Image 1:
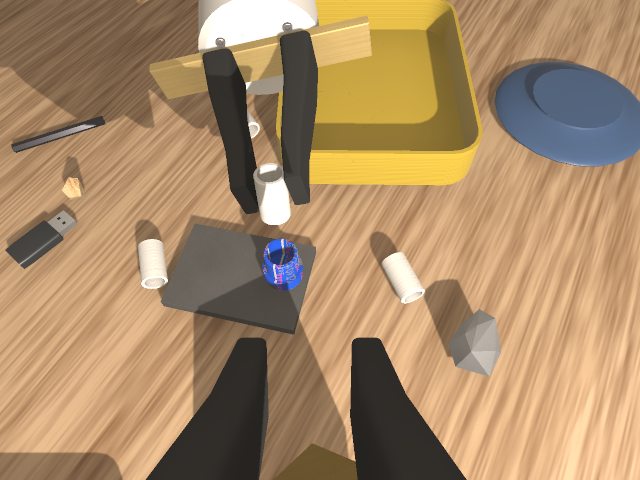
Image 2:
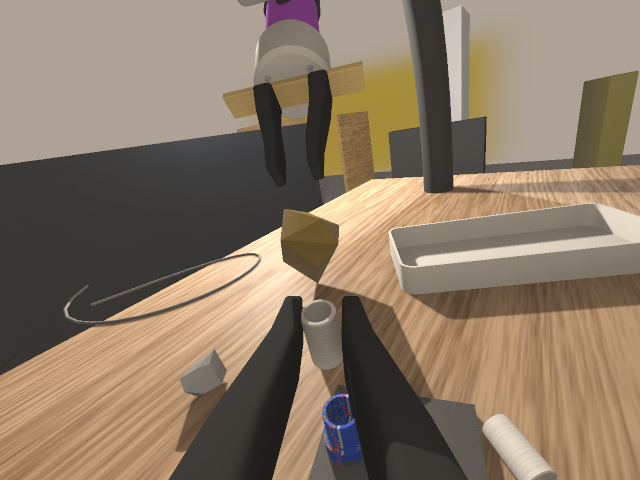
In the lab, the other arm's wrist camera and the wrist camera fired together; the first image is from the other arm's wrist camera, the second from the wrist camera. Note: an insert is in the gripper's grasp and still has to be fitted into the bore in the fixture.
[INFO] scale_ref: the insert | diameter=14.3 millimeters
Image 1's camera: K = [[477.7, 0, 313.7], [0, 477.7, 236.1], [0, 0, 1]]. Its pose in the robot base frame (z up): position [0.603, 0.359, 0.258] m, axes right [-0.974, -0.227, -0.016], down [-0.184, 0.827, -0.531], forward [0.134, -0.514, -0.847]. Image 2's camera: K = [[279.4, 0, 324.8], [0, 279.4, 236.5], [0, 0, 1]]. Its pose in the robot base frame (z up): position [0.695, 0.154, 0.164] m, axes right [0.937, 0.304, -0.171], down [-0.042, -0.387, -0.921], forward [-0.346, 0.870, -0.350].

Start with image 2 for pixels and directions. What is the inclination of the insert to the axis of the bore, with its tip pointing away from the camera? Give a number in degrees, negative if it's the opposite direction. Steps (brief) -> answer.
Tip at (327, 354)
20 mm back along its center line: (319, 321)
If it were straight, that would be at (319, 316)
The difference has a component of 4.4 px nearer to the camera
At about 1.54 px/mm, that's 4.4 / 1.54 = 2.9 mm
Its back end leans asin(2.9 / 20) = 8° that way, so its tip points further from the camera
So: 8
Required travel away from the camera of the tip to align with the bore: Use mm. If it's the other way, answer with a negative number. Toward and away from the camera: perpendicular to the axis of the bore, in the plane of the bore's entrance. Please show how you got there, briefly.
Image 2: tip at (327, 354), bore at (340, 410)
Image 1: tip at (275, 213), bore at (280, 252)
Let g be the gap along the axis, d the offset away from image 2's camera, and s the offset to the right in image 2
s ≈ -0.4 mm
In image 2 it looks 20.9 mm out along the axis: 0.61 g + 0.79 d = 20.9
In image 1 it looks 18.3 mm out along the axis: 0.51 g - 0.86 d - 0.06 s = 18.3
Solving: g = 34.9 mm, d = -0.5 mm
So: 0.5
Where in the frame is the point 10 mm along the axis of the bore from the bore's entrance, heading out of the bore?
(337, 395)
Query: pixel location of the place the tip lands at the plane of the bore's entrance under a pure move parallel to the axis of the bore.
(340, 411)
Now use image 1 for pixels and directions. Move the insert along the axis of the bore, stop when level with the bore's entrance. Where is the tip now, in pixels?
(281, 251)
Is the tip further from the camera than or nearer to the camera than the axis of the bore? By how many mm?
further, 0.7 mm
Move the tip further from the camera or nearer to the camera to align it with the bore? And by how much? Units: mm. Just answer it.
nearer, 0.7 mm
